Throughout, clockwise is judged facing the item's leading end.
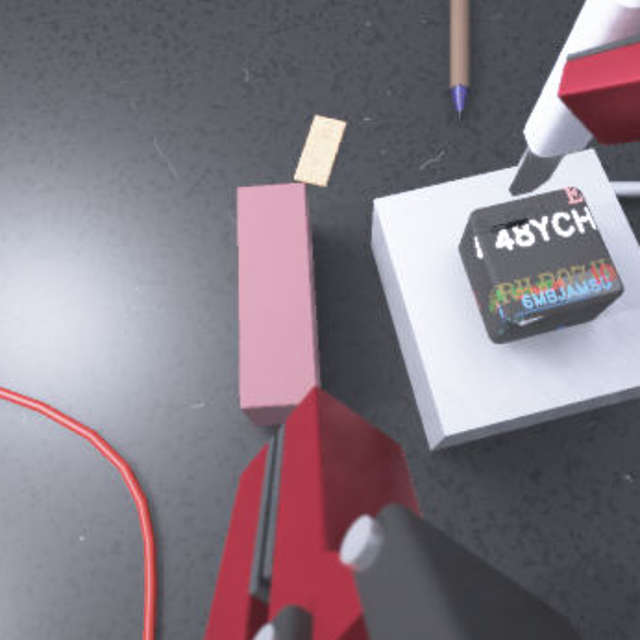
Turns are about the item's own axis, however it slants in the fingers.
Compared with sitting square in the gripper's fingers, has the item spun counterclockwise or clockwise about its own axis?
clockwise
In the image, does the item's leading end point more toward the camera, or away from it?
away
